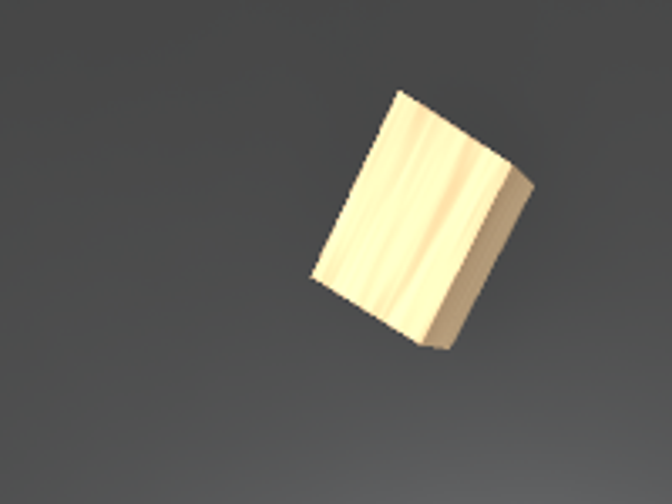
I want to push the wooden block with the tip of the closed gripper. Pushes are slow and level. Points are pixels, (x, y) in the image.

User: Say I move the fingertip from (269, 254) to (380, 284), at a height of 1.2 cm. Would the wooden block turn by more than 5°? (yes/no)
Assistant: yes
